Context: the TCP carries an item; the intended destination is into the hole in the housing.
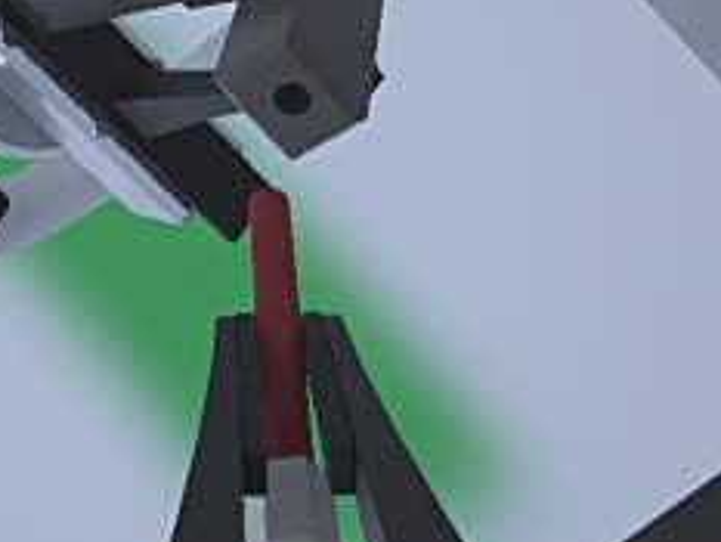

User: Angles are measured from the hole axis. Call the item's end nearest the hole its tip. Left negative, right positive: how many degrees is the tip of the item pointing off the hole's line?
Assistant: -11°

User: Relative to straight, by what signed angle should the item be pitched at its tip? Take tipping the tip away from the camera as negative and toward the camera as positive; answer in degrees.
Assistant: +2°

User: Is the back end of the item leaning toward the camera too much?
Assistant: Yes

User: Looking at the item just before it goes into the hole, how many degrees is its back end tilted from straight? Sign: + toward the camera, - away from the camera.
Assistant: +2°
